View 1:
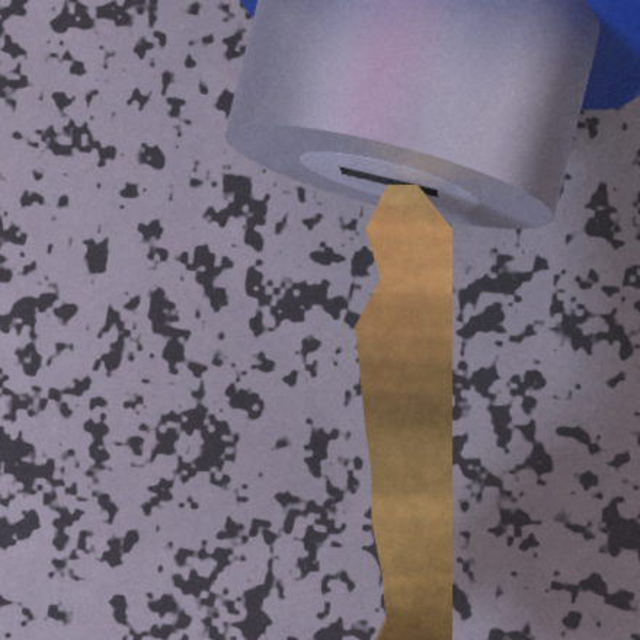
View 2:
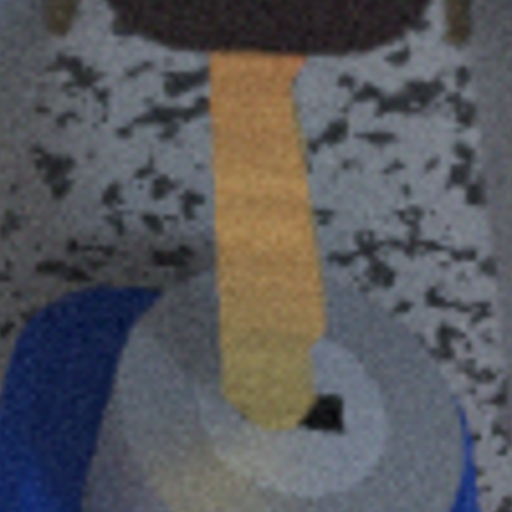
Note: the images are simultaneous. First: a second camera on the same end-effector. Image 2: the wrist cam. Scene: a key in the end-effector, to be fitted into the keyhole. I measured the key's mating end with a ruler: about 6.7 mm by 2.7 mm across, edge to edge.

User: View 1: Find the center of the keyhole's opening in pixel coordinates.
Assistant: [389, 181]
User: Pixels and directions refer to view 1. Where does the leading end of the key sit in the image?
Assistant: [402, 188]
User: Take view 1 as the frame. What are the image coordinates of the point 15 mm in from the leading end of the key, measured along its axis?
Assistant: [402, 407]
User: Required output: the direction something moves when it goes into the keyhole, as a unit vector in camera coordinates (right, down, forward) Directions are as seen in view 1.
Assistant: [0.24, -0.97, 0.00]
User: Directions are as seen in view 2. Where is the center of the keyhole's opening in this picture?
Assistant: [291, 407]
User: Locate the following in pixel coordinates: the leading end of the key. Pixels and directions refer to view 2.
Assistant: [277, 412]
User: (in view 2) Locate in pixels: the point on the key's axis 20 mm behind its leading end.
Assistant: [272, 188]
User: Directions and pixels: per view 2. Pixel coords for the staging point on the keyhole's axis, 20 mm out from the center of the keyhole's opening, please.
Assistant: [367, 193]
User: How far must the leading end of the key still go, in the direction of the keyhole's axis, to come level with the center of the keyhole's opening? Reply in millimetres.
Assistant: 0.4 mm
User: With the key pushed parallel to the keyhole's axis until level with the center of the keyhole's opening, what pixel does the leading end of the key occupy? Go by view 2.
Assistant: [276, 416]
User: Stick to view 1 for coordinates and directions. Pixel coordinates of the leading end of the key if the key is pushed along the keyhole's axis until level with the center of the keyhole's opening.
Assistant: [403, 182]
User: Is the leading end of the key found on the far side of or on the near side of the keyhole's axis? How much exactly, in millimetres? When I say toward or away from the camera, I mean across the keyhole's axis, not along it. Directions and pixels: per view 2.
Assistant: 1.1 mm to the near side
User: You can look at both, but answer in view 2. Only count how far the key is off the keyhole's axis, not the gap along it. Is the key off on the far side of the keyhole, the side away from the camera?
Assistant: No
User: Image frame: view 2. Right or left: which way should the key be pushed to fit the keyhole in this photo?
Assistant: It should be pushed to the right.
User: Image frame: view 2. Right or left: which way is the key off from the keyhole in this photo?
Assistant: It's off to the left.
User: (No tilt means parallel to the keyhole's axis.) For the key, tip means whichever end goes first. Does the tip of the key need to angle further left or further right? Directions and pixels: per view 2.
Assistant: Further left
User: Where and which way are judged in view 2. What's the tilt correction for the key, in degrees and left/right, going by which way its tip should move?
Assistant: 13.4° left
